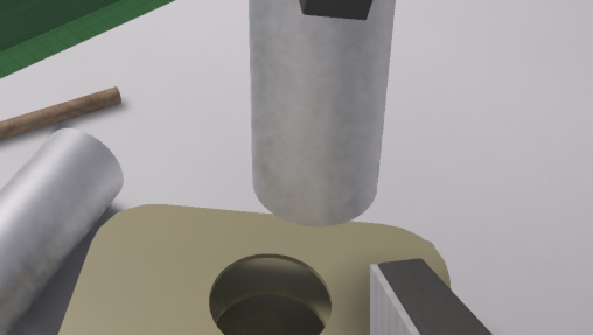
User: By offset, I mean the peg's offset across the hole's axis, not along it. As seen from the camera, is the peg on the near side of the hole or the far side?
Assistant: far
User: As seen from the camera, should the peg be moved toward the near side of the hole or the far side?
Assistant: near
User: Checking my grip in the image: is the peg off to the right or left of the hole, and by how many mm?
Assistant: Right, 11 mm
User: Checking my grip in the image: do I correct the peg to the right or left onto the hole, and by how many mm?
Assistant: Left, 11 mm
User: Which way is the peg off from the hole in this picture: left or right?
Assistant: right
